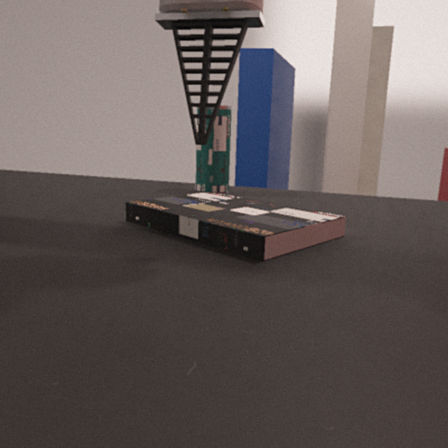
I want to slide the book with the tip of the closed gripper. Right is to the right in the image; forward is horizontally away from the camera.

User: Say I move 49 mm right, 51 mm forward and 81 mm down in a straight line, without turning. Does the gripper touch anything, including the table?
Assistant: Yes.
